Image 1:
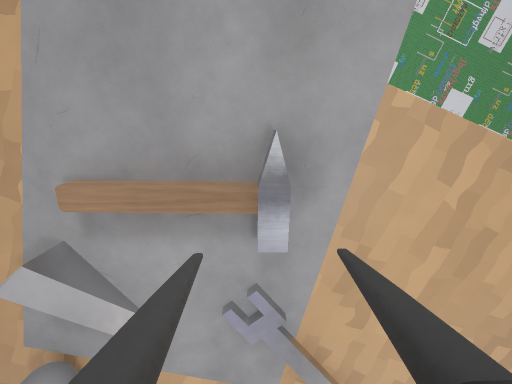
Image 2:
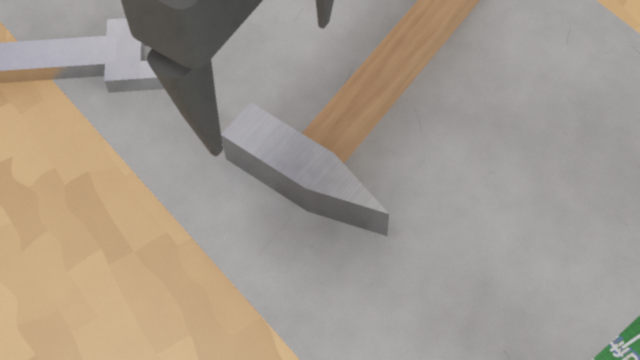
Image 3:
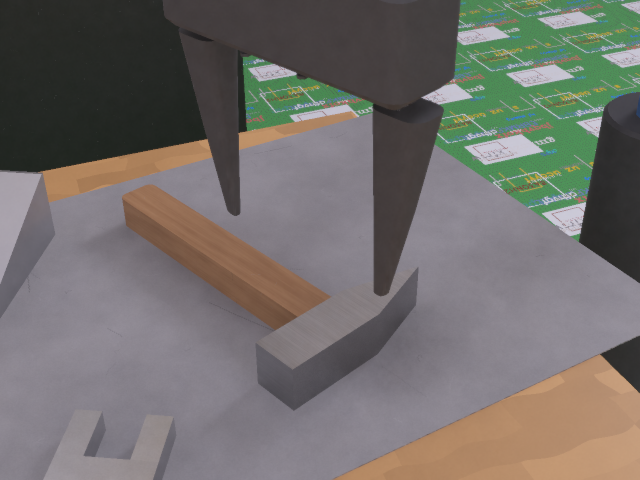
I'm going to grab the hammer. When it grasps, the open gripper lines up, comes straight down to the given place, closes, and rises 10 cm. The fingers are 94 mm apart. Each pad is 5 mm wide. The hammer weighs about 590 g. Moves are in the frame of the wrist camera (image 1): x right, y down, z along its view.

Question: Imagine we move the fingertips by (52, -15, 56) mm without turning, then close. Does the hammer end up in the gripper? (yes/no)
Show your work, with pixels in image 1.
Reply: Open fingertips: (272, 223) and (372, 220)
Their height above the table: 19 mm
Way in: a finger hits the hammer at (272, 226).
Answer: no

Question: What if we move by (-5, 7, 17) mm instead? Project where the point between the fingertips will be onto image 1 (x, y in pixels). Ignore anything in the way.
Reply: (261, 257)

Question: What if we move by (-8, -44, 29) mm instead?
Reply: (258, 191)
